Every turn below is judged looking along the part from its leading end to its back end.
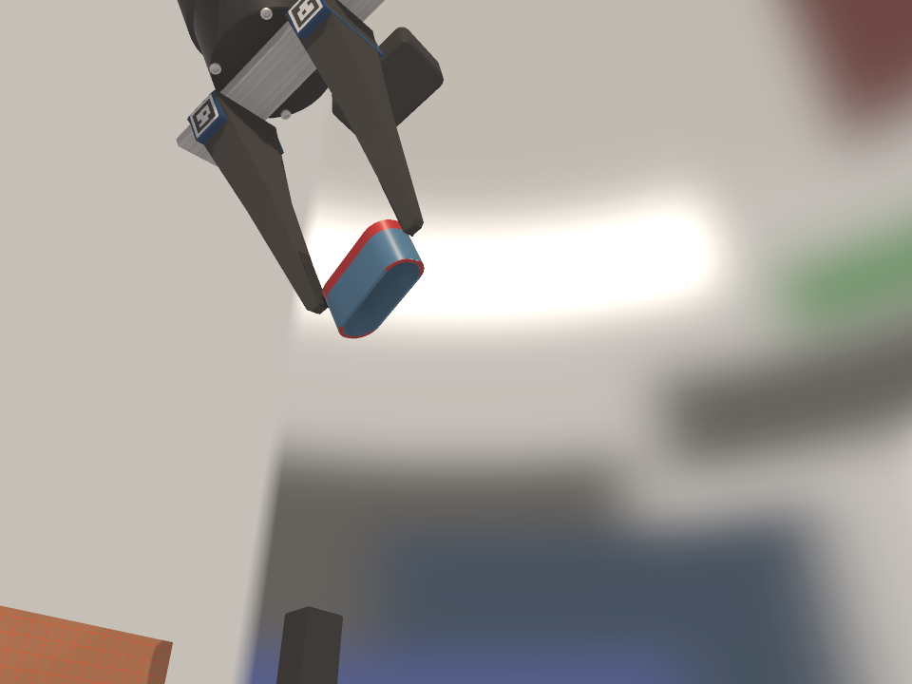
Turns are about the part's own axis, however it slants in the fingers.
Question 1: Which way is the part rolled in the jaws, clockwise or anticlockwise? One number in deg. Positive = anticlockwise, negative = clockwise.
15
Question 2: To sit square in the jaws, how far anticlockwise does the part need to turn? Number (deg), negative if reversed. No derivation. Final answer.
-15
